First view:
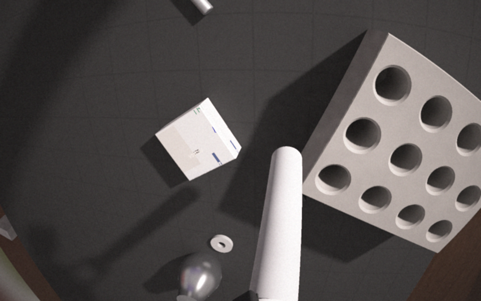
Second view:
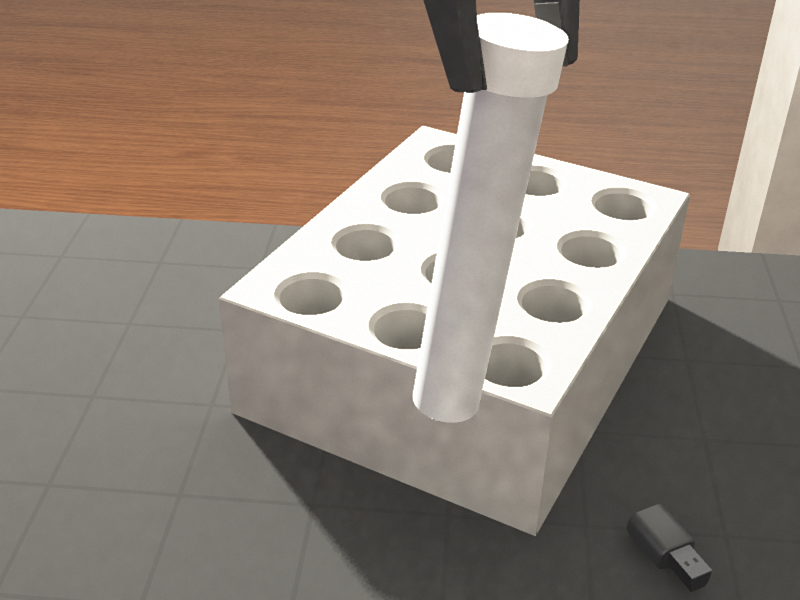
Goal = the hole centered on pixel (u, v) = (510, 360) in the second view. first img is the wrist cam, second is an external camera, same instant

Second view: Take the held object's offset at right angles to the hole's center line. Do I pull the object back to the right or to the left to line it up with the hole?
right

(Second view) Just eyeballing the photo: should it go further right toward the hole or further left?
It should go further right.

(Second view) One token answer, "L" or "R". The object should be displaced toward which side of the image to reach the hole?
R

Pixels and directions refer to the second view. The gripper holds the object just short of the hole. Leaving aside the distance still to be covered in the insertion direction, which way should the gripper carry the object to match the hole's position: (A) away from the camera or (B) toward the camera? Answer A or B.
A

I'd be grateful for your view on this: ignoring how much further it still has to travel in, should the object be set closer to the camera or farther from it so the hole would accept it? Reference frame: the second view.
farther

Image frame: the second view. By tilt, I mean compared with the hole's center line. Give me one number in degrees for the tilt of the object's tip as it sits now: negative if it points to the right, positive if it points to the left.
+6°

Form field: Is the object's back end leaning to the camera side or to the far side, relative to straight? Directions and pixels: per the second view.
The back end leans 2° to the far side.

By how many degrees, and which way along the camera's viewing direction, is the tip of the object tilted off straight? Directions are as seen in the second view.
2° toward the camera

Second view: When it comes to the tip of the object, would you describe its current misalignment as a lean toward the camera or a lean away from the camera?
Toward
